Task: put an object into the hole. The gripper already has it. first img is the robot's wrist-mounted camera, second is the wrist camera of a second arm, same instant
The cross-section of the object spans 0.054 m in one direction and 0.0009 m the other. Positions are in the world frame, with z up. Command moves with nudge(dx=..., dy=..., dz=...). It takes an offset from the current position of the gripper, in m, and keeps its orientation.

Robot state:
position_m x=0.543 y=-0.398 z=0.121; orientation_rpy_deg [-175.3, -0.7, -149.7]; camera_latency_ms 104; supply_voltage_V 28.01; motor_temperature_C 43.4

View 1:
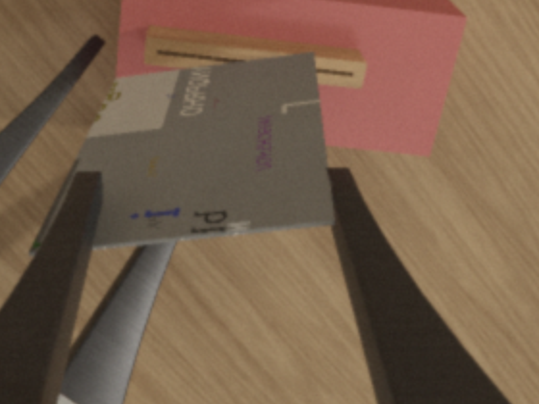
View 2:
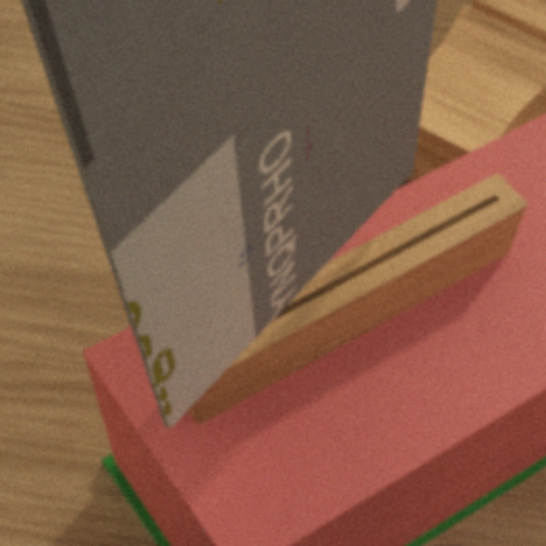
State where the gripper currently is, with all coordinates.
x=0.543 y=-0.398 z=0.121
